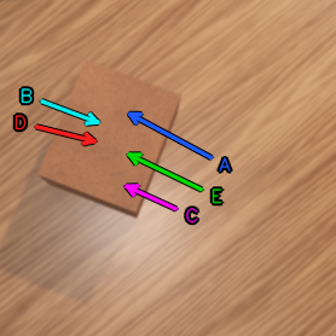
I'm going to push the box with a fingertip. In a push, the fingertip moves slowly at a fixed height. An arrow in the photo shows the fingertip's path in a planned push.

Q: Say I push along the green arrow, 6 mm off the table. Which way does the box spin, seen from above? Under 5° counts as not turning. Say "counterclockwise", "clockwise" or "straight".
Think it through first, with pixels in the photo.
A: The push goes from (201, 189) to (129, 154).
In the photo, it goes mostly left.
The center of mass is at (112, 141). Projected to the push's height, it's at (113, 147).
The push's line passes through the center of mass.
Pushing left, through the center of mass, slides it with almost no turn.
Answer: straight
